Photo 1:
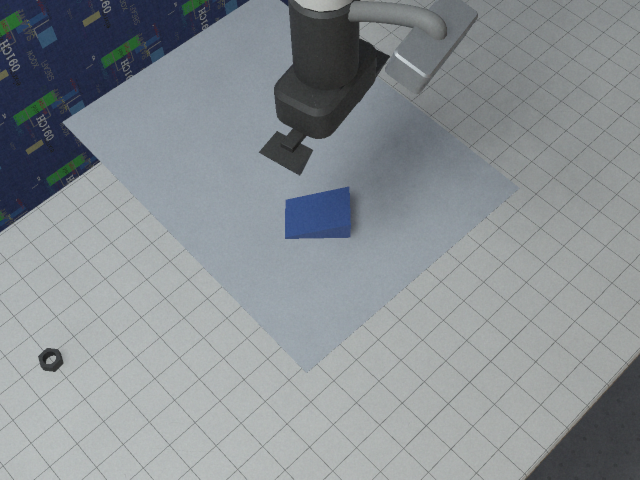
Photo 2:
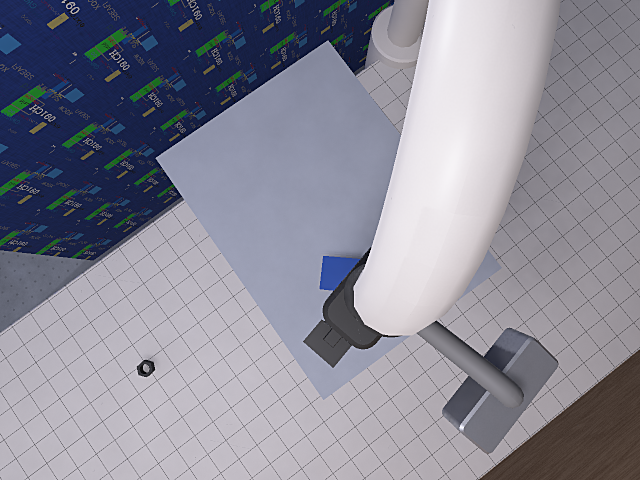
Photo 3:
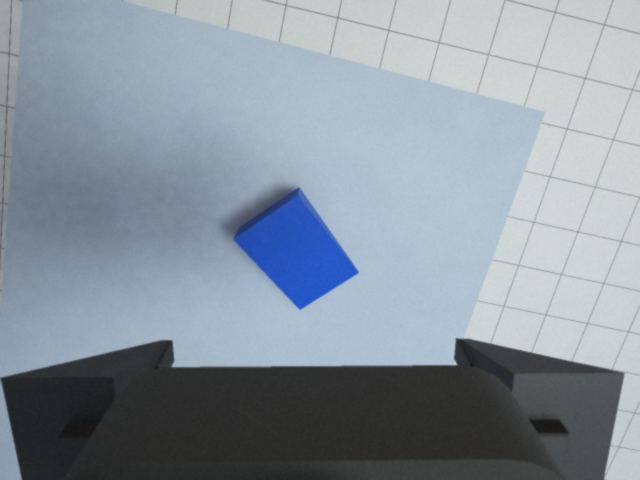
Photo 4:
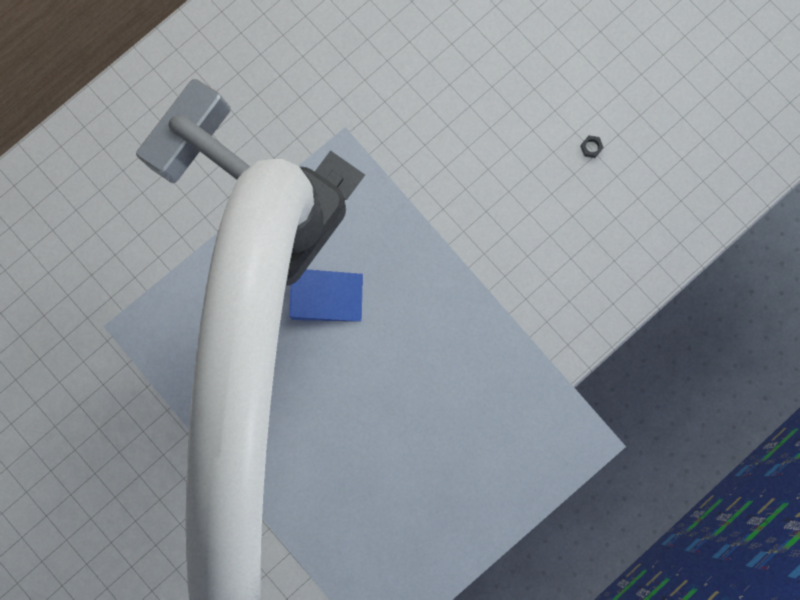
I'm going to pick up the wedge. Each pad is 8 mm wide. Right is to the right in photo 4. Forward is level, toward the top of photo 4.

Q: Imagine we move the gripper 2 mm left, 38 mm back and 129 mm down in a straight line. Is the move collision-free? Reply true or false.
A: true
